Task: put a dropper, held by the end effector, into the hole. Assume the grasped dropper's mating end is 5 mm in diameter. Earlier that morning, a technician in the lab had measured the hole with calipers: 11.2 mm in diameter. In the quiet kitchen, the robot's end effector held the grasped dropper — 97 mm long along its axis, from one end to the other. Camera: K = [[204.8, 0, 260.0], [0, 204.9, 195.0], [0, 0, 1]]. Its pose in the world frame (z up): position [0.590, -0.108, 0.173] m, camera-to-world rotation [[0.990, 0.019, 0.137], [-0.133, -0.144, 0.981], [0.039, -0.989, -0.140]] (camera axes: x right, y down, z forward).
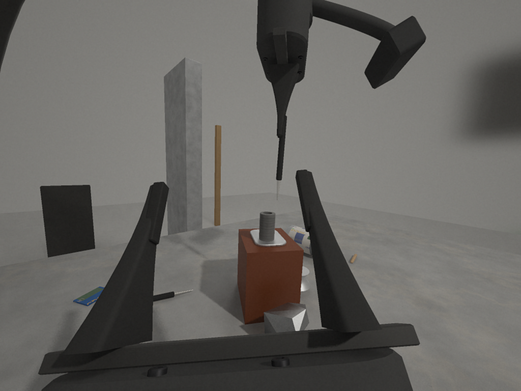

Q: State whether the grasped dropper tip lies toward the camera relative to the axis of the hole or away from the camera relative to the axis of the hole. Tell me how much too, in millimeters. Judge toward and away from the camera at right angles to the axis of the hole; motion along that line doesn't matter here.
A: Unclear from this view: somewhere between 0.0 mm and 22.0 mm away. A closer look or another angle would help.
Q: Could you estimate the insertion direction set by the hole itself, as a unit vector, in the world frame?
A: [0.00, 0.00, -1.00]
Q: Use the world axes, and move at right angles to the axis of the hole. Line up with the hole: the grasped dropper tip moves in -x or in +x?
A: -x
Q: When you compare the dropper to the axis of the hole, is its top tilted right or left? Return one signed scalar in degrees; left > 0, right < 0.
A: -2
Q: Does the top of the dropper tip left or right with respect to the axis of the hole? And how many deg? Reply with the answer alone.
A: Right, 2°
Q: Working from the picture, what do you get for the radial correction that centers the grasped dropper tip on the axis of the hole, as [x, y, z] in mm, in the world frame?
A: [-11.5, -3.1, 0.0]
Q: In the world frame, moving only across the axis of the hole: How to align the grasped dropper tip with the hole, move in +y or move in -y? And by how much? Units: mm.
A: Hard to tell from this view: probably between 14.0 mm -y and 4.0 mm +y. I'd look again from closer, or from another side.
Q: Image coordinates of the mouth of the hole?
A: (267,213)
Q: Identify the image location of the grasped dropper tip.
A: (277,199)
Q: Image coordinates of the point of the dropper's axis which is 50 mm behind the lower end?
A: (280,157)
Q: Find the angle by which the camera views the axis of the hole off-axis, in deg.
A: 77°
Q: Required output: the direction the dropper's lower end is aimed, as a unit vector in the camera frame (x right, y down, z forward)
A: [-0.07, 0.99, 0.15]
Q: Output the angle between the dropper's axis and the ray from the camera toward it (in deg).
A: 80°
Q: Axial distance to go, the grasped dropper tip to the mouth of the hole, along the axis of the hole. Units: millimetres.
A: 15.8 mm
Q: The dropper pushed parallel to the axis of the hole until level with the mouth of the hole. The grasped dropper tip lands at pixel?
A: (276,212)
